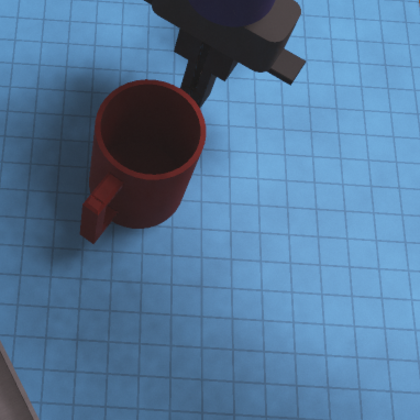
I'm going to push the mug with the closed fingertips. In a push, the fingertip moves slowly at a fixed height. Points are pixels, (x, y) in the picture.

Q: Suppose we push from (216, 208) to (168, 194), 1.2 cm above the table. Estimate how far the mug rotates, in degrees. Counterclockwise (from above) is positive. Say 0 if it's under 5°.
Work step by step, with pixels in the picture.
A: In the picture, it goes mostly left.
The center of mass is at (136, 168). Projected to the push's height, it's at (133, 183).
The push's line passes through the center of mass.
Pushing left, through the center of mass, slides it with almost no turn.
Answer: 0
